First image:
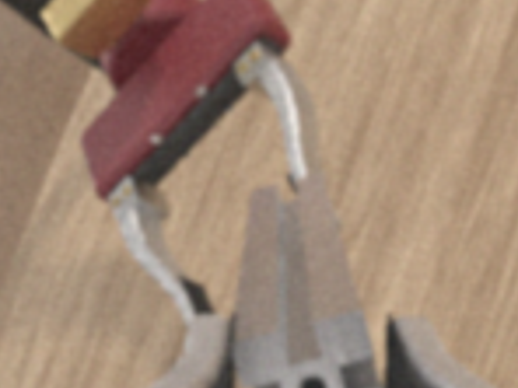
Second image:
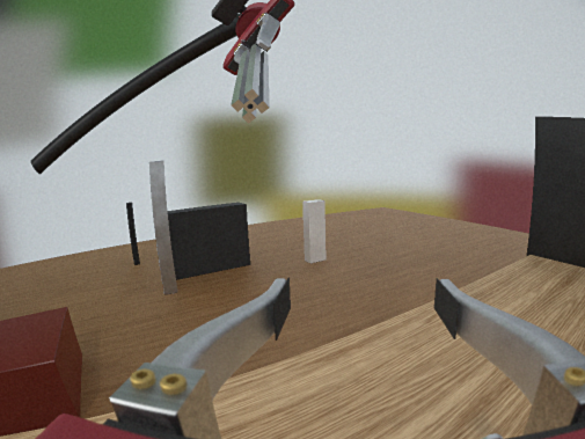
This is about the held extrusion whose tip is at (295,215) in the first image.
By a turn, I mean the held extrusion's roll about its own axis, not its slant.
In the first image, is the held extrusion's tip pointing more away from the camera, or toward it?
Away

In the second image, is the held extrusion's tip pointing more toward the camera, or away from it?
Toward

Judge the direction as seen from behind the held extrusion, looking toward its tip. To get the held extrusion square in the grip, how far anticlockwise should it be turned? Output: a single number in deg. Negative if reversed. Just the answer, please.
-16

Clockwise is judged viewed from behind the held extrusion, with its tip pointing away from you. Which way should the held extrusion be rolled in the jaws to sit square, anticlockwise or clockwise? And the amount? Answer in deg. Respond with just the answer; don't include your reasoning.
Clockwise, 16 deg
